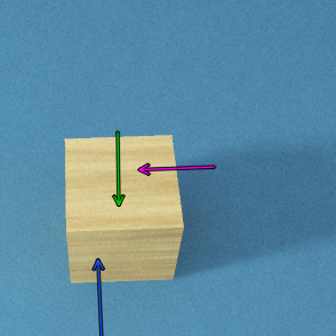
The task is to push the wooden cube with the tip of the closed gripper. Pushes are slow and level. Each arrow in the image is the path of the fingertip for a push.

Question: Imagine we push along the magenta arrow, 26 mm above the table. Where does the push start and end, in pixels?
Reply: From (214, 167) to (139, 169)

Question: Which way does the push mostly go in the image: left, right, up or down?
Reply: left

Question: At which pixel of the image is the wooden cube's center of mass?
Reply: (120, 210)

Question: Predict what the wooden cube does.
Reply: It slides, and turns counterclockwise by about 30° (seen from above).
